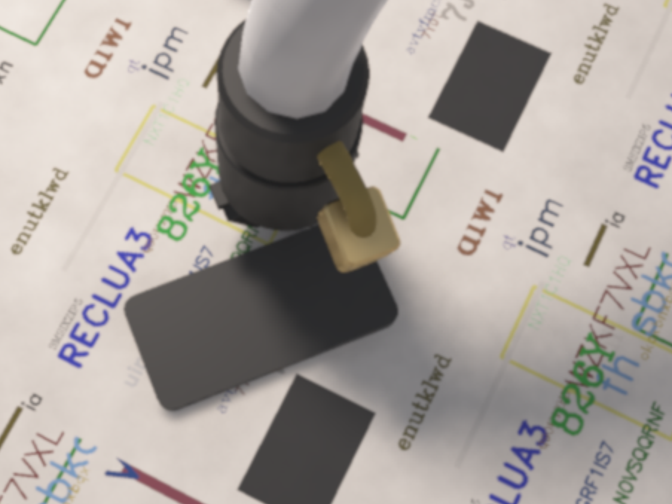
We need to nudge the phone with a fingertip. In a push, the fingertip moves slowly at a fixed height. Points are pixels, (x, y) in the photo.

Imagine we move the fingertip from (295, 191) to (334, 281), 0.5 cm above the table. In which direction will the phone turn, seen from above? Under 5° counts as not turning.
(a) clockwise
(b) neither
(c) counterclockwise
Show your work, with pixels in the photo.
In the photo, it goes mostly down.
The center of mass is at (260, 311).
The push's line passes right of the center of mass.
Pushing down, right of the center of mass, turns it clockwise.
Answer: a
